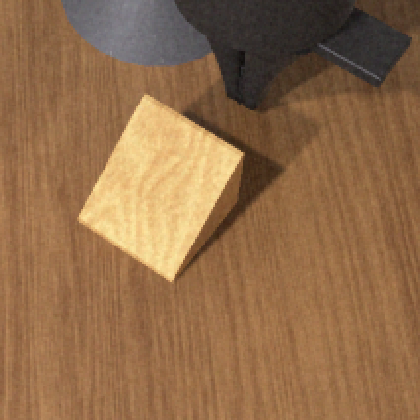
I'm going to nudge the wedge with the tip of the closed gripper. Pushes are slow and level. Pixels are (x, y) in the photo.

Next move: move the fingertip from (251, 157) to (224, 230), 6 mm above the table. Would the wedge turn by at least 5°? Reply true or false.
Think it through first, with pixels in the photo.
In the photo, it goes mostly down.
The center of mass is at (168, 183). Projected to the push's height, it's at (167, 192).
The push's line passes right of the center of mass.
Pushing down, right of the center of mass, turns it clockwise.
Answer: true
